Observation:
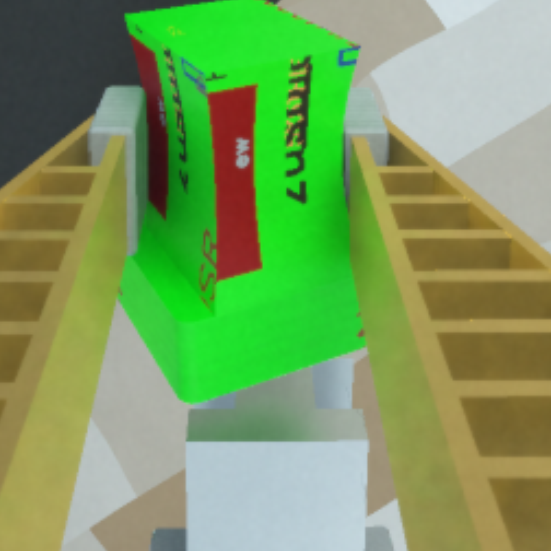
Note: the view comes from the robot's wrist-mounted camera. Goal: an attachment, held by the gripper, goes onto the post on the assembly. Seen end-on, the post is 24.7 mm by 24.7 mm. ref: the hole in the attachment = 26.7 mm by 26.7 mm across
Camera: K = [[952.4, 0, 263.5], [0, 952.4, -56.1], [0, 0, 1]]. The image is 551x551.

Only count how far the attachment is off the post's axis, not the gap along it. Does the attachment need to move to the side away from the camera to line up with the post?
Yes
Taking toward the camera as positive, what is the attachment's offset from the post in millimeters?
5.9 mm
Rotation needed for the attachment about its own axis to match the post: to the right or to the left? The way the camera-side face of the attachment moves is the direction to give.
left
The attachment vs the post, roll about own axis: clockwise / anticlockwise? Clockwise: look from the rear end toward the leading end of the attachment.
anticlockwise
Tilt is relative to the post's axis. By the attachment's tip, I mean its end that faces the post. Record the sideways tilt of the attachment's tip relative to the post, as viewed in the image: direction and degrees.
Right, 2°
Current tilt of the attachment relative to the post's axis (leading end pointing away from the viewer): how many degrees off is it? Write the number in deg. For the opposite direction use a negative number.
0
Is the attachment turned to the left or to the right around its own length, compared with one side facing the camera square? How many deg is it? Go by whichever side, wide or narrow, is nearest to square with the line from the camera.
23° right
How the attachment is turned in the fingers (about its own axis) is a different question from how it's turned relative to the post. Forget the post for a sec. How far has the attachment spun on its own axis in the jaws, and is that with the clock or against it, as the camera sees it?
25 degrees against the clock
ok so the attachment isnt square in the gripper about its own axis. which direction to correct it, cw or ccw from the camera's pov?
cw
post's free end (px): (274, 383)
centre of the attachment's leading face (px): (244, 314)
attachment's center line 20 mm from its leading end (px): (239, 180)
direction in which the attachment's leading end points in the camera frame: [0.03, 0.98, 0.19]
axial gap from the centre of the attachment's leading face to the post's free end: 14.8 mm
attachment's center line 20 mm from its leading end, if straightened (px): (245, 180)
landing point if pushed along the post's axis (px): (244, 409)
